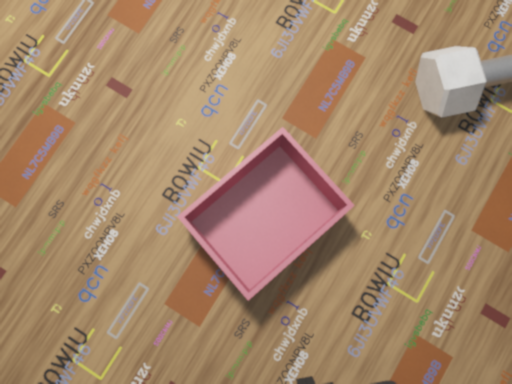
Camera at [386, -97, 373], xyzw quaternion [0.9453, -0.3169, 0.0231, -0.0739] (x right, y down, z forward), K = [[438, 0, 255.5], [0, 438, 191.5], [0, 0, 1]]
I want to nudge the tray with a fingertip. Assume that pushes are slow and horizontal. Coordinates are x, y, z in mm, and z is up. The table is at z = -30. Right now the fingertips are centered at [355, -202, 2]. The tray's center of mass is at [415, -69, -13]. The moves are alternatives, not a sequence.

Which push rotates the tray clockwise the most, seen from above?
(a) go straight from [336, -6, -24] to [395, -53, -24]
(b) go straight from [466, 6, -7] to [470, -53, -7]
(b)

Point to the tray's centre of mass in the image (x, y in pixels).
[265, 214]

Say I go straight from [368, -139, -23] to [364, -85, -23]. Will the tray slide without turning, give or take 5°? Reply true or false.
false

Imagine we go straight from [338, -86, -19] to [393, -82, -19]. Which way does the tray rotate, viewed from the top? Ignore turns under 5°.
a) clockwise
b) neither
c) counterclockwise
c

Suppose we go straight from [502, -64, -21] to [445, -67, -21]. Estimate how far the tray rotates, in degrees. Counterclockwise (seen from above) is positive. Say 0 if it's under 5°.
0

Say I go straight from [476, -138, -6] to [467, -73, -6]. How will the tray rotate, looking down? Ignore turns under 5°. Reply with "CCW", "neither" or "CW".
CCW

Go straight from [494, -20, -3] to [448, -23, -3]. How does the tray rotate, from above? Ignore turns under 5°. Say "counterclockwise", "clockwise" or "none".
counterclockwise

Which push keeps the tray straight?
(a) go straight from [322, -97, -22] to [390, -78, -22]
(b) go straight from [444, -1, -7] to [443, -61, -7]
(a)
